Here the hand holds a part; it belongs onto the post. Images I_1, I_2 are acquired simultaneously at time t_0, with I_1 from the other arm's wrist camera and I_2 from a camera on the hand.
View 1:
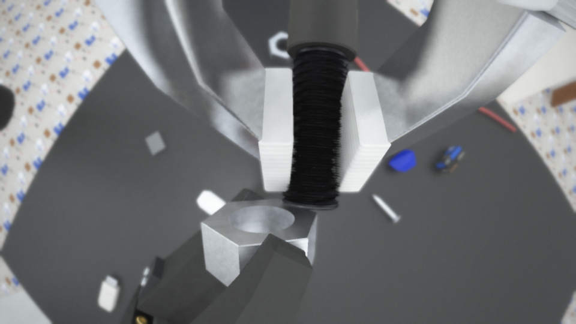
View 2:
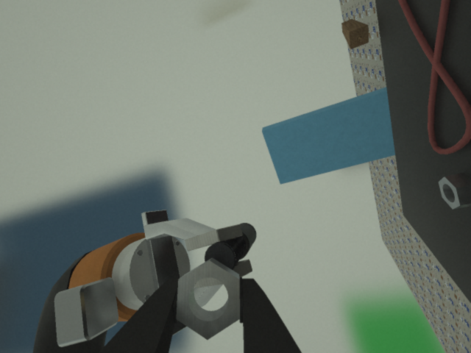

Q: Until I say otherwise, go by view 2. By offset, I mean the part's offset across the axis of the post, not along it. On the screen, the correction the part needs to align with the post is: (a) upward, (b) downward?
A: (a) upward
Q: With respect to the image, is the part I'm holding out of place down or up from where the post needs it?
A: down
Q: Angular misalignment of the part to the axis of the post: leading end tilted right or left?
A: Left
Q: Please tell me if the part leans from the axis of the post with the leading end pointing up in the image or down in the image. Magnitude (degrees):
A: Down, 7°
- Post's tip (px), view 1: [309, 204]
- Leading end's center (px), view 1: [261, 217]
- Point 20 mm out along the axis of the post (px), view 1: [304, 260]
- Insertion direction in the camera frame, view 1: [0.08, -1.00, -0.02]
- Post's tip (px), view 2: [219, 259]
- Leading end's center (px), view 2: [211, 291]
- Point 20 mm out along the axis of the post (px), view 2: [211, 267]
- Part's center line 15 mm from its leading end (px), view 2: [208, 297]
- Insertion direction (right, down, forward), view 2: [0.16, 0.14, 0.98]
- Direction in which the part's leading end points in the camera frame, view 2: [0.00, 0.26, 0.97]
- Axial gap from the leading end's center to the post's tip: 3.8 mm
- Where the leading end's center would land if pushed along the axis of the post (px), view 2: [213, 289]
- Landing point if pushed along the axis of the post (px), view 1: [262, 205]
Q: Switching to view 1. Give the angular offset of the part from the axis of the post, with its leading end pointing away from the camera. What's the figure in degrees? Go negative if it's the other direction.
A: -11
